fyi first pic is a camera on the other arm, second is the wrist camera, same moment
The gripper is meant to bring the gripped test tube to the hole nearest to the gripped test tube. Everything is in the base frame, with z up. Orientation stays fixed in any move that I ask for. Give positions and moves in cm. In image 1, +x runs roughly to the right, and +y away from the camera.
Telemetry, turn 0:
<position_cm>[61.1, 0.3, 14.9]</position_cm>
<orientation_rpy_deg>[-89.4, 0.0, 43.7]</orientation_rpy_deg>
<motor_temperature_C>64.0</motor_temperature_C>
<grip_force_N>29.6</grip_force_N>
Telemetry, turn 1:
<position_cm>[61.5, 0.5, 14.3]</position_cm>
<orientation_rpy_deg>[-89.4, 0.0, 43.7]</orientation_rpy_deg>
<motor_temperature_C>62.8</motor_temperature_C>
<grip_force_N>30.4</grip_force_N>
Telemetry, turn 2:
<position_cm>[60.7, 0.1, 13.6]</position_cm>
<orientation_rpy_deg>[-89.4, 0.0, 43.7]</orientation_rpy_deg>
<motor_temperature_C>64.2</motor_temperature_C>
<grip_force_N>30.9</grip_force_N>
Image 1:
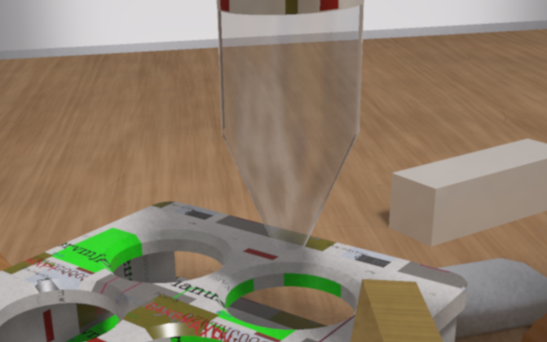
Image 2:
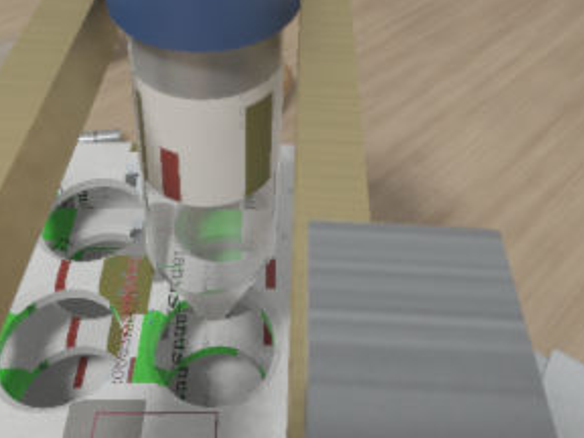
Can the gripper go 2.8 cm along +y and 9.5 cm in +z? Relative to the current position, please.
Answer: [0.0, 2.8, 9.5]
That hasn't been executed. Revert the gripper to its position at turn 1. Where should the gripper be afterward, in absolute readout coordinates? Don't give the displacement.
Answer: [61.5, 0.5, 14.3]
